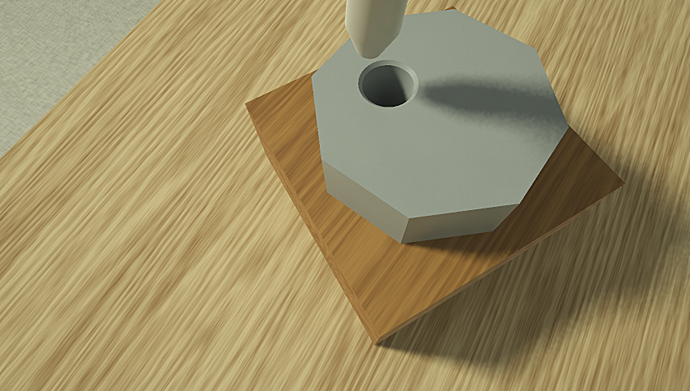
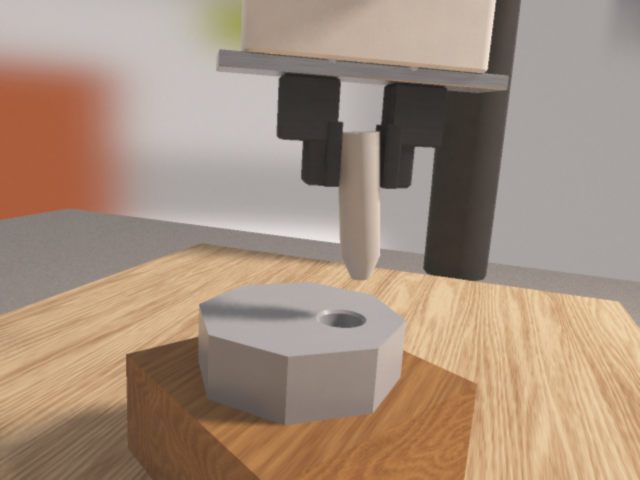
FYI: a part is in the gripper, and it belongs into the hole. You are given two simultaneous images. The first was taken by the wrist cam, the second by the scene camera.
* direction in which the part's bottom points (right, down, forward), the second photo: [0.04, 0.97, 0.24]
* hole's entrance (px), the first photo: (388, 83)
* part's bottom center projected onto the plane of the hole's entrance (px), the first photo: (367, 85)
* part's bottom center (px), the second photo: (360, 277)
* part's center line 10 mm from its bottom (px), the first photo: (372, 25)
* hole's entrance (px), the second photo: (341, 318)
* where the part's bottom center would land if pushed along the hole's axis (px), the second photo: (357, 317)

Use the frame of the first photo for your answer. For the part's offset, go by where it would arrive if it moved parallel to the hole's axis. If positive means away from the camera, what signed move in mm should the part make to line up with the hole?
+1.7 mm

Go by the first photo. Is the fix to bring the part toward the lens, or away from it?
Away from the lens, 1.7 mm.
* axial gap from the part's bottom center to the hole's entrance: 19.2 mm
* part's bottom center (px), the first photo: (368, 48)
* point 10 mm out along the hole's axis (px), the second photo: (342, 297)
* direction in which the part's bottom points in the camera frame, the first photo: [-0.07, 0.41, 0.91]
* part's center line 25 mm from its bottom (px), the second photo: (359, 223)

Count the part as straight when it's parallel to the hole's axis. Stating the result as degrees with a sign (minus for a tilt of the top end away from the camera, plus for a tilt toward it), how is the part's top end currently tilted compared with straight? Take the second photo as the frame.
+2°
